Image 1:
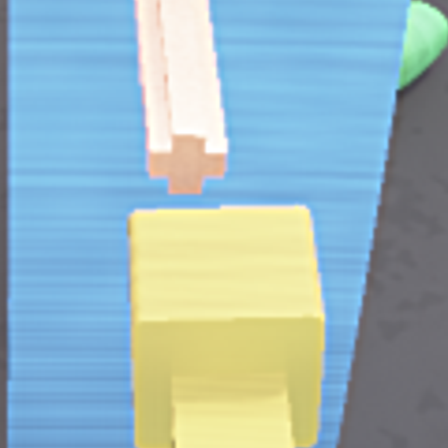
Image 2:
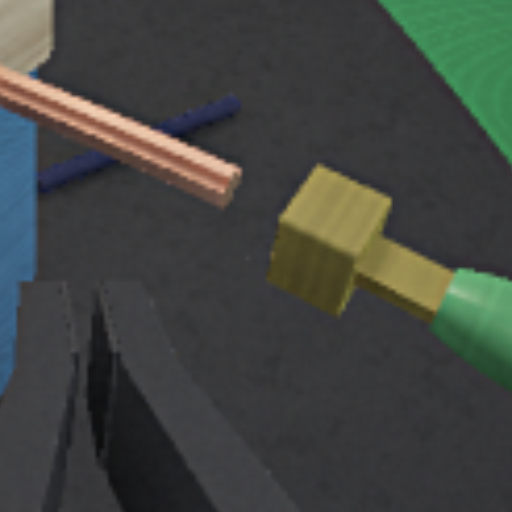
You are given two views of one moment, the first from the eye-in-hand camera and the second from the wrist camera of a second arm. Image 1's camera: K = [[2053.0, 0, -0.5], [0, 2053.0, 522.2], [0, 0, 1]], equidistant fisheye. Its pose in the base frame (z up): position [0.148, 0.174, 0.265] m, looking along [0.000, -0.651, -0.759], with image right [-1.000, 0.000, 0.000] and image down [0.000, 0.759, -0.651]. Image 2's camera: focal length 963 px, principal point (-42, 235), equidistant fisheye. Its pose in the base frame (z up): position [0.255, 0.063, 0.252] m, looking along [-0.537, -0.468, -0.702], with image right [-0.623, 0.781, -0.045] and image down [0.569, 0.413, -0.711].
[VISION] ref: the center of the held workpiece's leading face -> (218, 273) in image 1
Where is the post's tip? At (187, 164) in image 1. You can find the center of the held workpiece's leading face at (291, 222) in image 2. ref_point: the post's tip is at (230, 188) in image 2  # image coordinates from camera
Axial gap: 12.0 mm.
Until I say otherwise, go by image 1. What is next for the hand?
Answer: Roll the held workpiece 3.7 deg clockwise, as seen from its back end. Shift the held workpiece 1.8 mm left and 3.8 mm closer to the camera. Then guide it straight on.
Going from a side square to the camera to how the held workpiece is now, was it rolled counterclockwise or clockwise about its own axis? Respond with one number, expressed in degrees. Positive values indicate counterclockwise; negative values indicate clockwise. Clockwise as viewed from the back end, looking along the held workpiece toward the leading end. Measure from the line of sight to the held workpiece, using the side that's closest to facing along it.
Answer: -4.2
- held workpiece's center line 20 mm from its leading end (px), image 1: (231, 427)
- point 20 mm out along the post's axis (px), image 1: (202, 304)
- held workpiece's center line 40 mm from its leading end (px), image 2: (489, 322)
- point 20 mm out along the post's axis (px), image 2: (330, 235)
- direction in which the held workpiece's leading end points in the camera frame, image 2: [-0.77, -0.42, 0.48]
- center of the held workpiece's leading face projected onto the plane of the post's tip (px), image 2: (233, 195)
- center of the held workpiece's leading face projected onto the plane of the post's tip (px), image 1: (208, 191)
